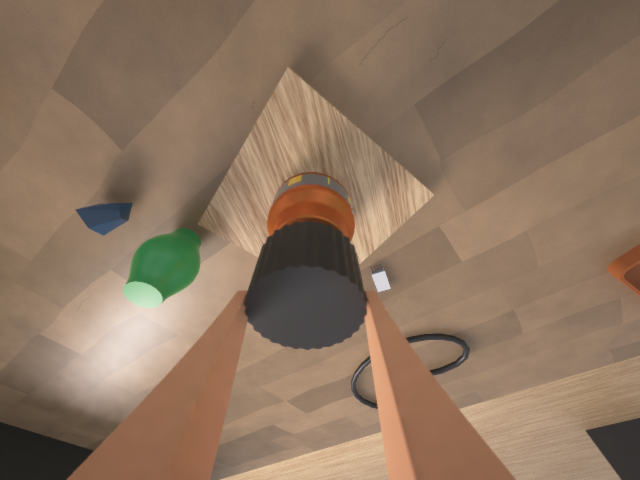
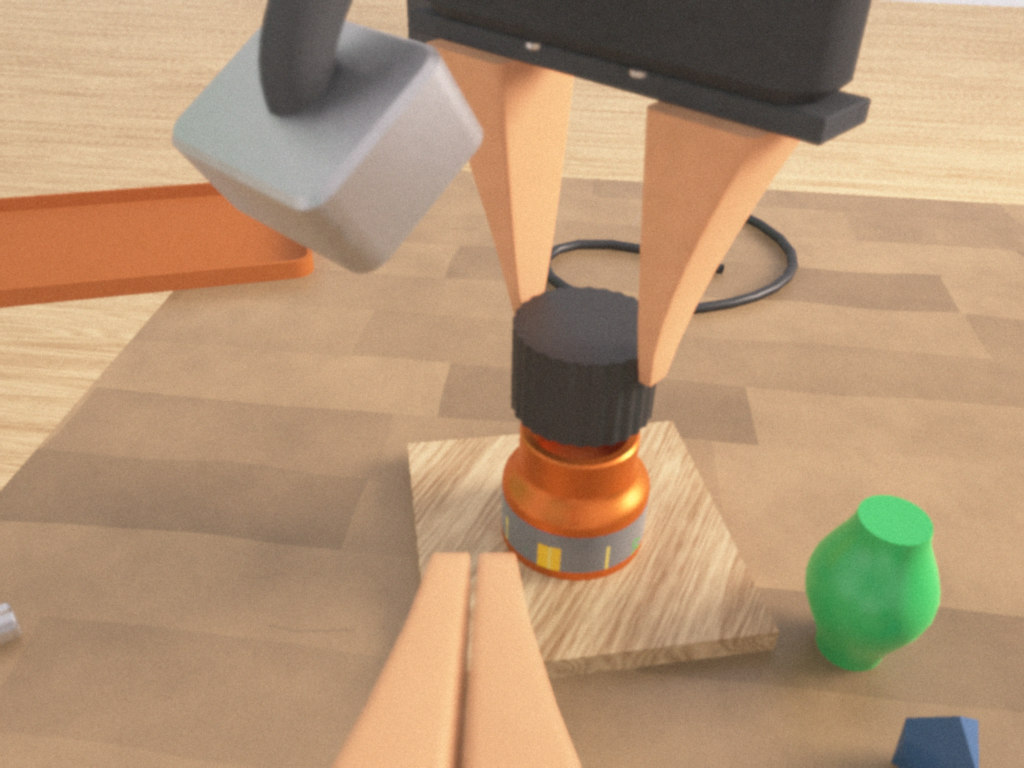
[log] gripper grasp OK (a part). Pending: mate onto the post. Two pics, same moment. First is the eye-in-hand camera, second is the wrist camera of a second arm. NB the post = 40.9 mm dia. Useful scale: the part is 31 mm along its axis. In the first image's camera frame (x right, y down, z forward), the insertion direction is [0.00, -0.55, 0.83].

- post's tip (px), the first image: [309, 250]
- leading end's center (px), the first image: [308, 263]
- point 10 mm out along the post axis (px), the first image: [309, 262]
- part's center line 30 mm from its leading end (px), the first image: [305, 311]
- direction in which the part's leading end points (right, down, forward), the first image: [0.00, -0.55, 0.83]
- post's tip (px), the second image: [580, 427]
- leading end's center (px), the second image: [581, 402]
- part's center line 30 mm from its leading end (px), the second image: [587, 324]
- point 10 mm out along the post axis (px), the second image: [582, 403]
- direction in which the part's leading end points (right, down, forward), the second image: [-0.02, 0.82, 0.57]
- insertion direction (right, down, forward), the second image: [-0.02, 0.82, 0.58]
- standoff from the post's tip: 11 mm
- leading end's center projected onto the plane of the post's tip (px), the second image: [579, 428]
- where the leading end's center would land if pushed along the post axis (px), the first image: [309, 249]
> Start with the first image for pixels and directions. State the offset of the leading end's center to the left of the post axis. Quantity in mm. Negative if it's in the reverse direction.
0
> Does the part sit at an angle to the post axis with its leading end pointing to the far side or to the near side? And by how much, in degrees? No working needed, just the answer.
0 deg
